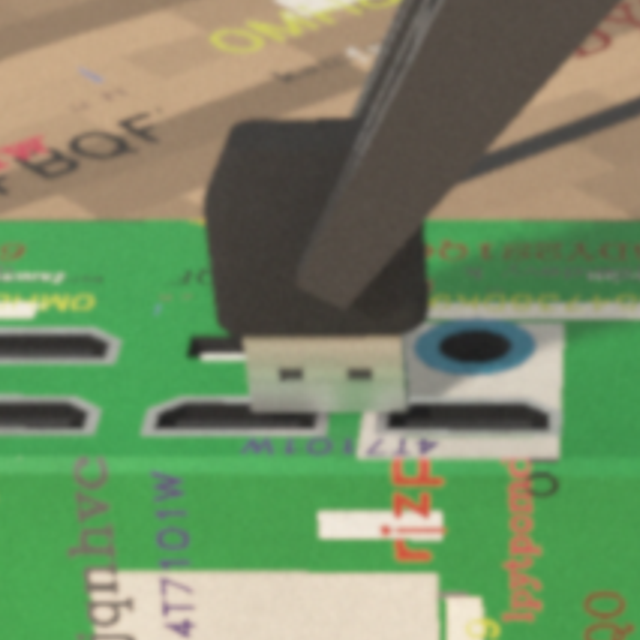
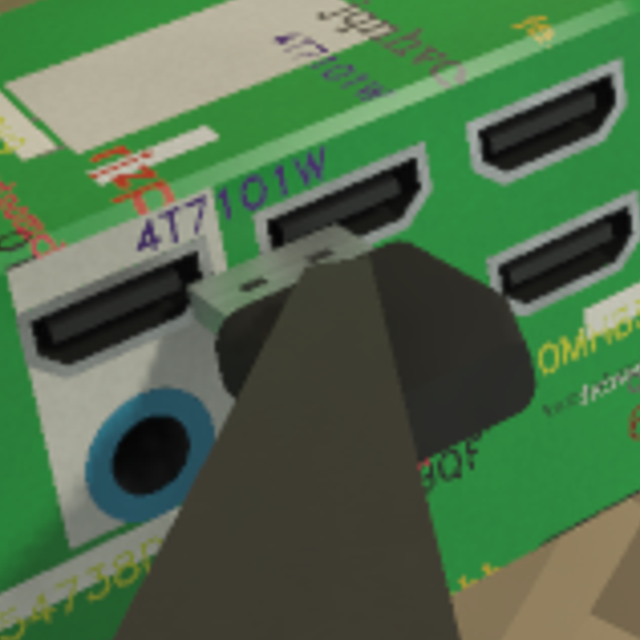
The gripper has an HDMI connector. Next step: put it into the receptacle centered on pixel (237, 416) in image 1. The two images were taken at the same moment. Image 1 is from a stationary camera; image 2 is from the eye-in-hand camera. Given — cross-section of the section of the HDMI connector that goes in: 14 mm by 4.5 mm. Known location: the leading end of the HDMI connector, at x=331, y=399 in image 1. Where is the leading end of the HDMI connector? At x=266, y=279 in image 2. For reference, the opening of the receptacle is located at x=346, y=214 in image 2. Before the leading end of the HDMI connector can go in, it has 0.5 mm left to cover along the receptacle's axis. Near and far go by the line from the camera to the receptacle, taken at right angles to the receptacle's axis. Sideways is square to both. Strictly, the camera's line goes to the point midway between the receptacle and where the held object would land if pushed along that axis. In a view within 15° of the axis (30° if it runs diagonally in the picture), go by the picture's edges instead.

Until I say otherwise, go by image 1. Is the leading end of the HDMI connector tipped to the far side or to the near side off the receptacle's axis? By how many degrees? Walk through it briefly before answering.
Leading end at x=331, y=399
20 mm back along its center line: x=313, y=209
If it were straight, that would be at x=321, y=199
The difference has a component of 8.8 px to the near side
At about 4.98 px/mm, that's 8.8 / 4.98 = 1.8 mm
Its rear end leans asin(1.8 / 20) = 5° that way, so its leading end points to the far side
Answer: far side, 5°

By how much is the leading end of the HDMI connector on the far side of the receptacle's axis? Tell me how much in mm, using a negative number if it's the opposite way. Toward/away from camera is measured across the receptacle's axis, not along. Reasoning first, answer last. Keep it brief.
Image 1: leading end at x=331, y=399, receptacle at x=237, y=416
Image 2: leading end at x=266, y=279, receptacle at x=346, y=214
Let g be the gap along the axis, d the offset away from image 1's camera, and s the offset to the right in image 1
s ≈ 8.6 mm
In image 1 it looks 1.0 mm out along the axis: 0.87 g + 0.49 d - 0.01 s = 1.0
In image 2 it looks 8.0 mm across the axis (down is positive): 0.49 d + 0.87 s = 8.0
Solving: g = 0.7 mm, d = 1.1 mm
Answer: 1.1

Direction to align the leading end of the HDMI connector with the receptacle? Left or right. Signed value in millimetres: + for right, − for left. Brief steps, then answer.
Leading end at x=331, y=399, receptacle at x=237, y=416
Gap along the axis ≈ 0.5 mm
Pushed straight in, it lands at x=332, y=404
Its miss has a component of 95.2 px right
Scale that way ≈ 11.08 px/mm
Offset = 95.2 / 11.08 = 8.6 mm
Answer: -8.6

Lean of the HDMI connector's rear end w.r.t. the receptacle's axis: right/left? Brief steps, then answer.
Leading end at x=331, y=399
20 mm back along its center line: x=313, y=209
If it were straight, that would be at x=321, y=199
The difference has a component of 9.3 px left
At about 11.5 px/mm, that's 9.3 / 11.5 = 0.8 mm
Its rear end leans asin(0.8 / 20) = 2° that way, so its leading end points right
Answer: left

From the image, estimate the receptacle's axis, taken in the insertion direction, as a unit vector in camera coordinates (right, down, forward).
[0.03, 0.86, 0.50]

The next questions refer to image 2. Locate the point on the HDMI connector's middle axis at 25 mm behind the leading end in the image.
x=435, y=393

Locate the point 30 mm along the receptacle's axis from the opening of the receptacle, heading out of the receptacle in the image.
x=563, y=380

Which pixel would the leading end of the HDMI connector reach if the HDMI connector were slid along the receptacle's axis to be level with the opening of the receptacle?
x=263, y=276
